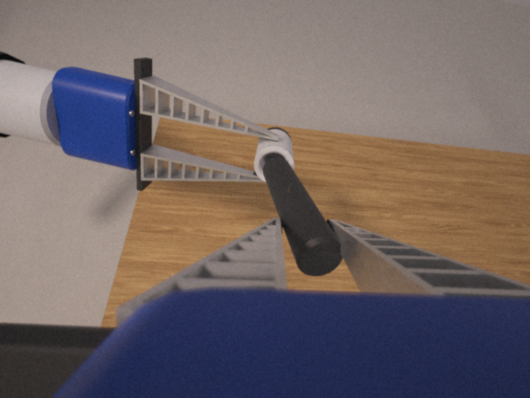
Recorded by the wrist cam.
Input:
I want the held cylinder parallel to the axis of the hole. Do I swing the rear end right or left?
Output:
Left
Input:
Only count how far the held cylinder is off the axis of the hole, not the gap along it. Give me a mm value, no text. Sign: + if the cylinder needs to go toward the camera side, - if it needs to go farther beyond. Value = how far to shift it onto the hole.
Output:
-4.0
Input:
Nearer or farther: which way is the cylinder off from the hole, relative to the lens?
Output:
Nearer
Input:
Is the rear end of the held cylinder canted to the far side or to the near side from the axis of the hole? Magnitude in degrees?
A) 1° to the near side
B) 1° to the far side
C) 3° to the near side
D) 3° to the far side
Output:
C
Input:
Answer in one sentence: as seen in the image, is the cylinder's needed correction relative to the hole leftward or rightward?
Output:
Its needed correction is leftward.
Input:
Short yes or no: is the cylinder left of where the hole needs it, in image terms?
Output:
No
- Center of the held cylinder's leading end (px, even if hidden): (276, 169)
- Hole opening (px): (274, 166)
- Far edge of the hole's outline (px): (273, 178)
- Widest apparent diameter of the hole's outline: 27 px
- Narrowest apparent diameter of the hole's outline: 25 px
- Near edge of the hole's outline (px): (274, 153)
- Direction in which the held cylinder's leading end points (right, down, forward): [-0.14, -0.43, 0.89]
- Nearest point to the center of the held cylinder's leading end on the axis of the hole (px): (273, 173)
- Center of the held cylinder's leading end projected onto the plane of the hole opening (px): (276, 161)
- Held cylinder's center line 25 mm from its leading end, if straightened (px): (275, 183)
